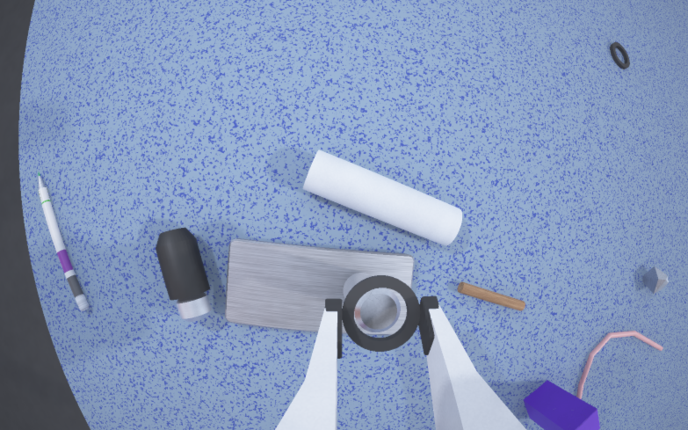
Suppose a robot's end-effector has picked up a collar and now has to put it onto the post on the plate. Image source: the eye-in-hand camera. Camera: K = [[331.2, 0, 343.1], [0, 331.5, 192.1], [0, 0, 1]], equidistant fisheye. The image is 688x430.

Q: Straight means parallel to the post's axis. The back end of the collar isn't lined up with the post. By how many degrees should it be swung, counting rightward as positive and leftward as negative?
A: +6°

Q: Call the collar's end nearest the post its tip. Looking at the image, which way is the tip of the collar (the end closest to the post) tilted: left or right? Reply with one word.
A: right

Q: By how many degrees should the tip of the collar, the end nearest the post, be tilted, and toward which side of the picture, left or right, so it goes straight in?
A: 6° to the left

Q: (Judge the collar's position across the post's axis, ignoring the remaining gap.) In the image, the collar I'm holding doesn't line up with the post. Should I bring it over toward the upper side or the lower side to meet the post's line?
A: lower

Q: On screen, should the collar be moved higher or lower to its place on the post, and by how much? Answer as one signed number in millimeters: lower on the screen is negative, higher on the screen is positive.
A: -2.5 mm

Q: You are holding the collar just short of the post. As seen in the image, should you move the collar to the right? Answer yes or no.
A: Yes

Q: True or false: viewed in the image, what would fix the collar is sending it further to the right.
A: True
